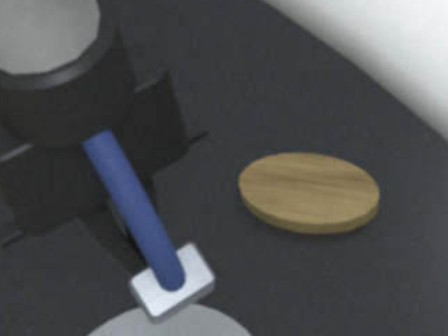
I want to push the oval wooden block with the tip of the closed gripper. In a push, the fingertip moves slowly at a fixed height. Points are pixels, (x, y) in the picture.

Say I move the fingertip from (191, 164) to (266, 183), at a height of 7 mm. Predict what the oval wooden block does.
It slides along with almost no turn.
